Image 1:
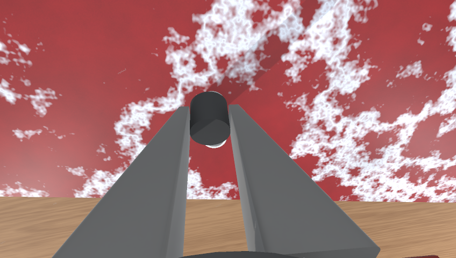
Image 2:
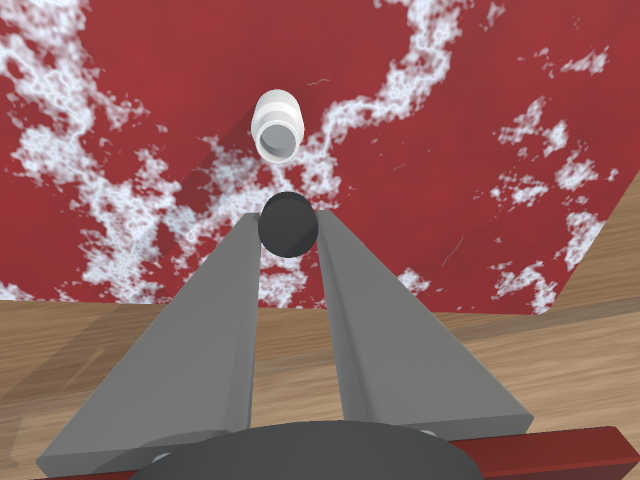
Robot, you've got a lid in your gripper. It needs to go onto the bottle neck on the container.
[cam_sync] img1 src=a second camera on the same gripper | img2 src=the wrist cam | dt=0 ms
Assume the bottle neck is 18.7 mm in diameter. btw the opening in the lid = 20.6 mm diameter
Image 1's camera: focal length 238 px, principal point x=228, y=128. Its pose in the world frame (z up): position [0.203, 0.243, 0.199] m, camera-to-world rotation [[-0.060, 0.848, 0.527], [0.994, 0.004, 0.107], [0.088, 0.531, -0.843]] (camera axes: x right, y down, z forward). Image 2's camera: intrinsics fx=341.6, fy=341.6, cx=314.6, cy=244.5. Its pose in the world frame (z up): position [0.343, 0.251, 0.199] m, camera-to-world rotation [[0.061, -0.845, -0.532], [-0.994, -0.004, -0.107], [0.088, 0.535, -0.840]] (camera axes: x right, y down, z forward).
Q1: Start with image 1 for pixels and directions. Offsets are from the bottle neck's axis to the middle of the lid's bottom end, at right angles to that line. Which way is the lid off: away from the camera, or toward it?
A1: toward
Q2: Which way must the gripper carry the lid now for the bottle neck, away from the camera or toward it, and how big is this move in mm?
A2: Away from the camera, 31 mm.
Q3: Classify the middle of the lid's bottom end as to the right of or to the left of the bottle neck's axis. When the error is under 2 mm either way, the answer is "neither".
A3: Left
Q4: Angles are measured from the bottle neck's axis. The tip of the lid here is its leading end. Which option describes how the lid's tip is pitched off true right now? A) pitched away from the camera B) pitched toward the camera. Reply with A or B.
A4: B
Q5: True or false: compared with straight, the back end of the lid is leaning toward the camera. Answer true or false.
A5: false
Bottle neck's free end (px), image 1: x=214, y=138
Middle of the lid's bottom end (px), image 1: x=208, y=105
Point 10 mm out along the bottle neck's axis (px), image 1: x=214, y=146
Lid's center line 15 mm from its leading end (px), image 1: x=209, y=122
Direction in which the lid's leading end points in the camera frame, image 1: [-0.09, -0.75, 0.66]
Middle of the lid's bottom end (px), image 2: x=288, y=217
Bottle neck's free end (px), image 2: x=277, y=143
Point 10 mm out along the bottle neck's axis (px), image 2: x=277, y=150
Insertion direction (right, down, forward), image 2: [-0.09, -0.54, 0.84]
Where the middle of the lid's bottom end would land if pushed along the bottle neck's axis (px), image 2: x=287, y=209
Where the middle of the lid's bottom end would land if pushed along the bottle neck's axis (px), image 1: x=208, y=100
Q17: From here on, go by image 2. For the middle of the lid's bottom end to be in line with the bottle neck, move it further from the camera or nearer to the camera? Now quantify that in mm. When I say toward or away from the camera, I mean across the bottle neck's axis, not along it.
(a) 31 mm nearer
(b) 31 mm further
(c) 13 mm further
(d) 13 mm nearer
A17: a
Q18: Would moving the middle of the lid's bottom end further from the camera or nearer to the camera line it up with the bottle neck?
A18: Nearer
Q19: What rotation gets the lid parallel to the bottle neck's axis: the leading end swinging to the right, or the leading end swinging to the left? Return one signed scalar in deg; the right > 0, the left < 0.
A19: -0.8
